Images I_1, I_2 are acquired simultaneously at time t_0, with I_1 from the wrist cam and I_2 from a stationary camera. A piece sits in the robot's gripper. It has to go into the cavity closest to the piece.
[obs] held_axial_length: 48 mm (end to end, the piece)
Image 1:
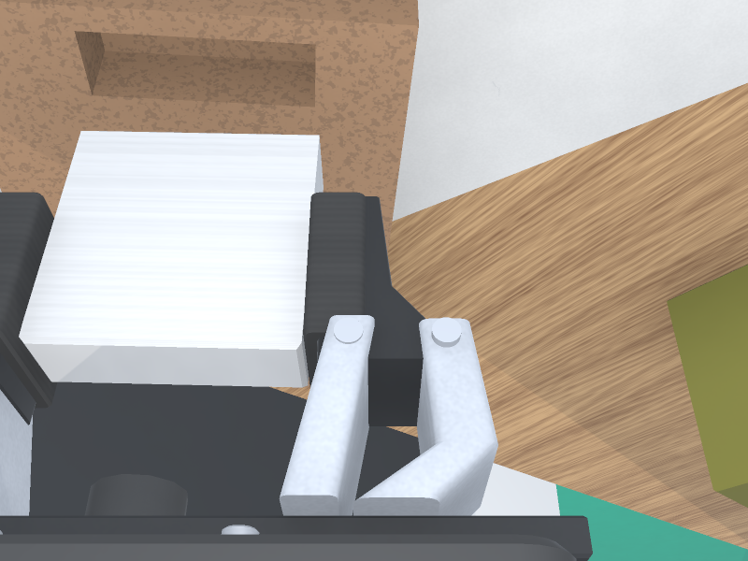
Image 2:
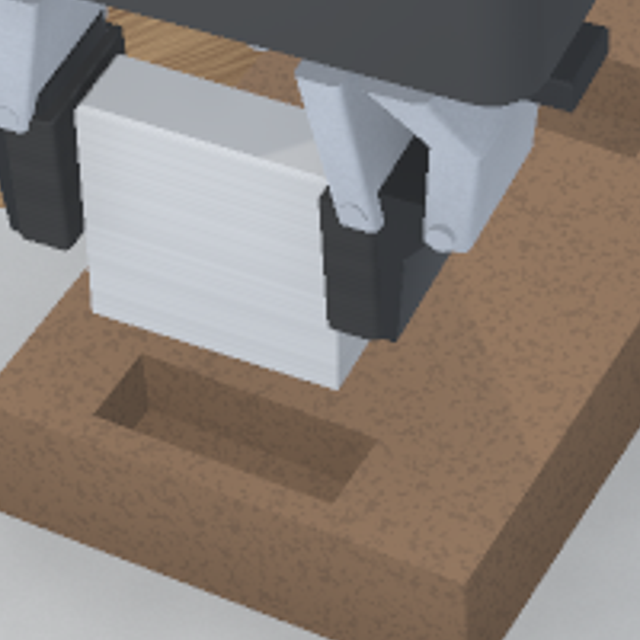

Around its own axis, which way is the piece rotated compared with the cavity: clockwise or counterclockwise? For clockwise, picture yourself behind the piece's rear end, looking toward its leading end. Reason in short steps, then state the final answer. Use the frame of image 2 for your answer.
Across its leading end, its midline runs from [117, 288] to [352, 362]
Matched to the cavity, that would run from [122, 283] to [348, 368]
So it's rolled about 4° counterclockwise
=> Counterclockwise
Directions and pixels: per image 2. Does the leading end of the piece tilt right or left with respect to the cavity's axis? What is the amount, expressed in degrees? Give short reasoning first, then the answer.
Leading end at [233, 325]
30 mm back along its center line: [227, 196]
If it were straight, that would be at [221, 199]
The difference has a component of 6.8 px right
At about 6.04 px/mm, that's 6.8 / 6.04 = 1.1 mm
Its rear end leans asin(1.1 / 30) = 2° that way, so its leading end points left
=> Left, 2°
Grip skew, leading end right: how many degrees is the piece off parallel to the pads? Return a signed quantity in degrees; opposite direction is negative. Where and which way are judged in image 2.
-1
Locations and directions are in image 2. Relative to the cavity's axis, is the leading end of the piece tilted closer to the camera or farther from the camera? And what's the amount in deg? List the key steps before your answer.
Leading end at [233, 325]
30 mm back along its center line: [227, 196]
If it were straight, that would be at [221, 199]
The difference has a component of 1.6 px farther from the camera
At about 4.14 px/mm, that's 1.6 / 4.14 = 0.4 mm
Its rear end leans asin(0.4 / 30) = 1° that way, so its leading end points closer to the camera
=> Closer, 1°
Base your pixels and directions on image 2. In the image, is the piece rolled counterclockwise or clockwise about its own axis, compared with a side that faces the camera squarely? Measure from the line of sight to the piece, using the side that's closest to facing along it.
Clockwise
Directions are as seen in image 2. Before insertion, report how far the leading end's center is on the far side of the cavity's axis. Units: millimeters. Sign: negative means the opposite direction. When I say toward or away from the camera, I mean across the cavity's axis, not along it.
7.4
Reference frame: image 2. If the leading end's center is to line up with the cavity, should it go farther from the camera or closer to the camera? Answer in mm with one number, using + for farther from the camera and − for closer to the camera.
-7.4
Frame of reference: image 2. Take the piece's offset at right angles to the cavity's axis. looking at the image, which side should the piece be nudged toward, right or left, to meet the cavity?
left
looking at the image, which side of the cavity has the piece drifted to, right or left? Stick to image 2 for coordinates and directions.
right
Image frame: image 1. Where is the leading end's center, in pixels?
[207, 156]
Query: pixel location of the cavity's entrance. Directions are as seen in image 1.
[200, 70]
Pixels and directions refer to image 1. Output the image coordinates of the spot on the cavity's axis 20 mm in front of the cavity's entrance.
[187, 139]
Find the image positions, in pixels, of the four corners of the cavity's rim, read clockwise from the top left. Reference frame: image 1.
[74, 30], [315, 44], [314, 107], [92, 95]
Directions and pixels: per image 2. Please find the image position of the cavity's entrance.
[235, 427]
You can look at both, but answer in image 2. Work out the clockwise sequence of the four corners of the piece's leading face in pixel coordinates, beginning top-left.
[135, 264], [368, 336], [335, 389], [99, 314]
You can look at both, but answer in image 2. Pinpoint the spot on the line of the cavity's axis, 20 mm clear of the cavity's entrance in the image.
[226, 347]
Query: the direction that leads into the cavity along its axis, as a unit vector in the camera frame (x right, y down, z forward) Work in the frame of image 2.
[0.02, 0.68, 0.73]
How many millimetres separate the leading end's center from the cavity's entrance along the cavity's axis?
17.6 mm
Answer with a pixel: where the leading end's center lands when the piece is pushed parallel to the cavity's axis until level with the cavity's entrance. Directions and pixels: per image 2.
[240, 395]
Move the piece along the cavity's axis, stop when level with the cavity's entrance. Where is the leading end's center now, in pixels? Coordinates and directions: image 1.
[216, 97]
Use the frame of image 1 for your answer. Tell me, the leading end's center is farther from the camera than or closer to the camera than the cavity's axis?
Farther
